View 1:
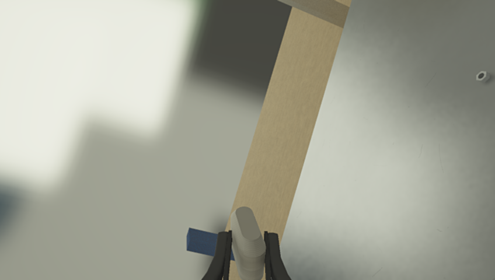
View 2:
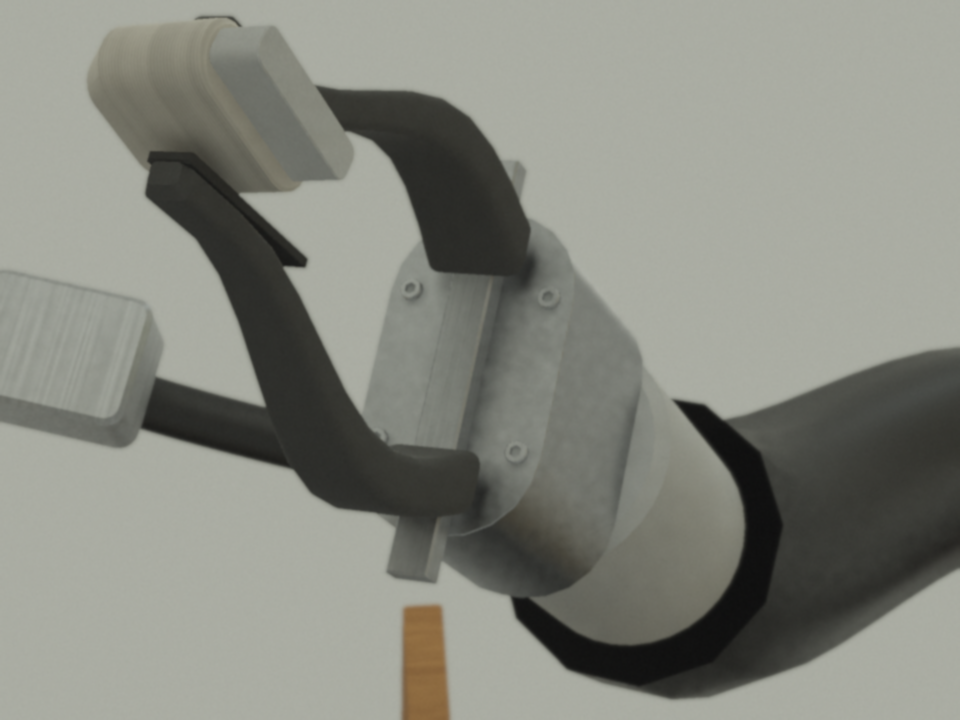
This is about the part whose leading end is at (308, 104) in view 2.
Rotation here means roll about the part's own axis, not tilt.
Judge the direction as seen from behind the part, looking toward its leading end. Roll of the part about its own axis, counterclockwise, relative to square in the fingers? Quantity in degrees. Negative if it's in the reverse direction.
15

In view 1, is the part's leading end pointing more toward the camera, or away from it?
away
